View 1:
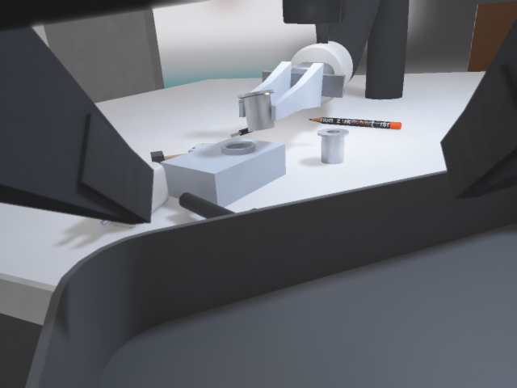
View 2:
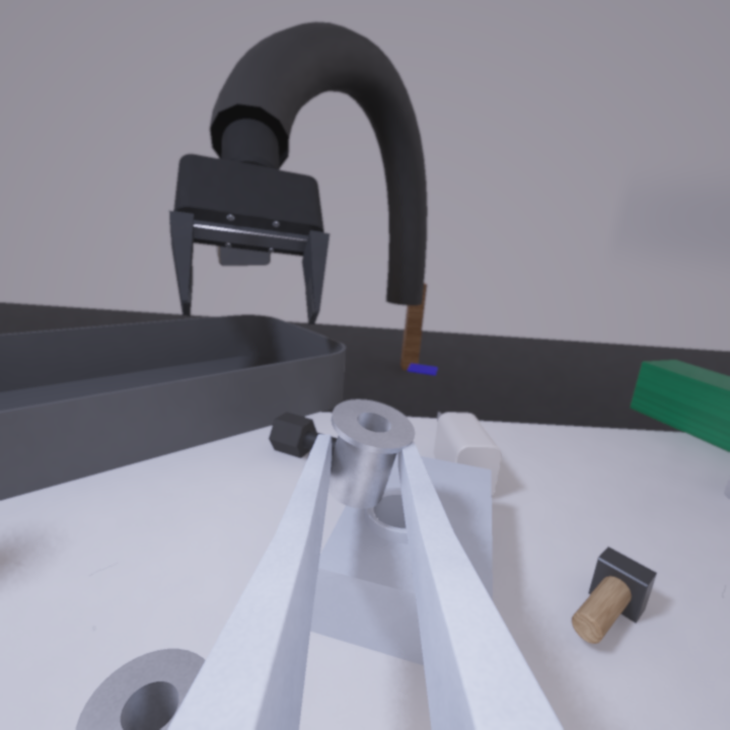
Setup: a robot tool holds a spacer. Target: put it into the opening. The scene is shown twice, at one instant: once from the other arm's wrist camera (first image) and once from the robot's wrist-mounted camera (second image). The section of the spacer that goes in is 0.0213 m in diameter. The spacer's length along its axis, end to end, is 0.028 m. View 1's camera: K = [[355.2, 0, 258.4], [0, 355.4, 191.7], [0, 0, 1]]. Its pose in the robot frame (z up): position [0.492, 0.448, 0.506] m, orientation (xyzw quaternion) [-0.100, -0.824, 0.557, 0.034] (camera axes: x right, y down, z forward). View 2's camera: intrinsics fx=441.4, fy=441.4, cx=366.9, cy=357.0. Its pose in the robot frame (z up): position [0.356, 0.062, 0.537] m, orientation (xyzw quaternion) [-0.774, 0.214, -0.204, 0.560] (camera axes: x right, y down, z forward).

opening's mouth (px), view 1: (238, 144)
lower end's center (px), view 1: (261, 129)
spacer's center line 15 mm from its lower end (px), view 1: (258, 110)
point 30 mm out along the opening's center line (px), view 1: (235, 107)
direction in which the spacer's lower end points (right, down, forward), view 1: [0.16, 0.96, 0.21]
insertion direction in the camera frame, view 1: [0.05, 0.92, 0.38]
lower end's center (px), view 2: (354, 487)
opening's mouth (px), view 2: (401, 507)
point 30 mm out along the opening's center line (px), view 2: (409, 437)
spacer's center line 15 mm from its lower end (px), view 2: (364, 453)
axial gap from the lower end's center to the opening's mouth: 11.8 mm
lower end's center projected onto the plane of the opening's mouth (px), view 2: (352, 514)
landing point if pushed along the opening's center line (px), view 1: (262, 144)
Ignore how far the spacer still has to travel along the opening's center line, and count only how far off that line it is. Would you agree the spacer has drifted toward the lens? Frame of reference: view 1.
Yes
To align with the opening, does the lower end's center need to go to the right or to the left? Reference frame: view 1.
left
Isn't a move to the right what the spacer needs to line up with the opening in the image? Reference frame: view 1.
No
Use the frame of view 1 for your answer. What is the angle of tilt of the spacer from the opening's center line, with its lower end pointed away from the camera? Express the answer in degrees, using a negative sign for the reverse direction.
-10
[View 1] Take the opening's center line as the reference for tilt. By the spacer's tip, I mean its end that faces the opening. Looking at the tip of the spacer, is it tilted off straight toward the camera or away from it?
Toward
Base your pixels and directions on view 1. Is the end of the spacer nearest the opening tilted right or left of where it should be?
right
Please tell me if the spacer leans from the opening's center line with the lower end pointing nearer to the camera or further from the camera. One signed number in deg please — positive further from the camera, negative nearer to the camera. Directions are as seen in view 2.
+6
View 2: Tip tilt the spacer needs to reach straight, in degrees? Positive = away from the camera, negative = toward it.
-6°
